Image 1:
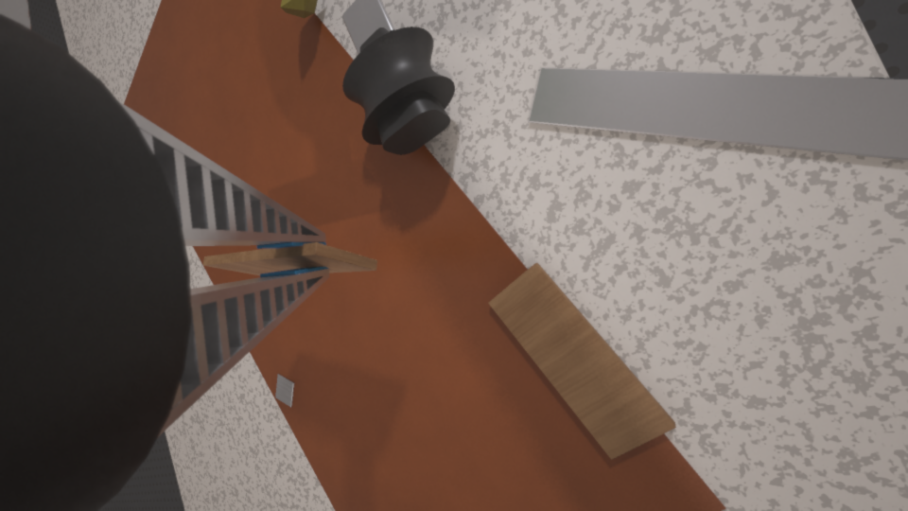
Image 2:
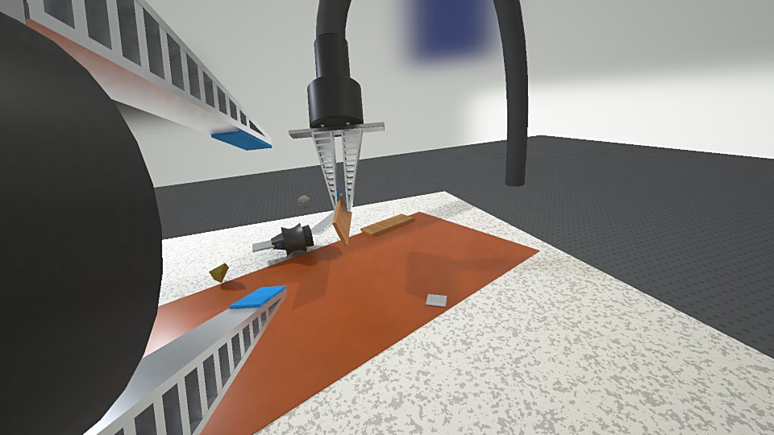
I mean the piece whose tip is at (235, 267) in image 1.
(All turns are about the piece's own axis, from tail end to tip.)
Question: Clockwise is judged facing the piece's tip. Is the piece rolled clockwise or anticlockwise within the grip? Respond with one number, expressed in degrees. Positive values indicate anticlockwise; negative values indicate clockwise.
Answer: 17

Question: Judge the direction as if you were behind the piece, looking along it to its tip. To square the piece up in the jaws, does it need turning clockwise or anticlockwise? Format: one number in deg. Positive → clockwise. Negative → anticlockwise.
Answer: -17

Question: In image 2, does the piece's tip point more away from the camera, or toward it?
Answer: Toward

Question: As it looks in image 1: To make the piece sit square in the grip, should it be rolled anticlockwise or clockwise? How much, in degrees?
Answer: Anticlockwise, 17°

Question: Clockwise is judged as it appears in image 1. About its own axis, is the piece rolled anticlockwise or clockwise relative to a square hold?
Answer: Clockwise
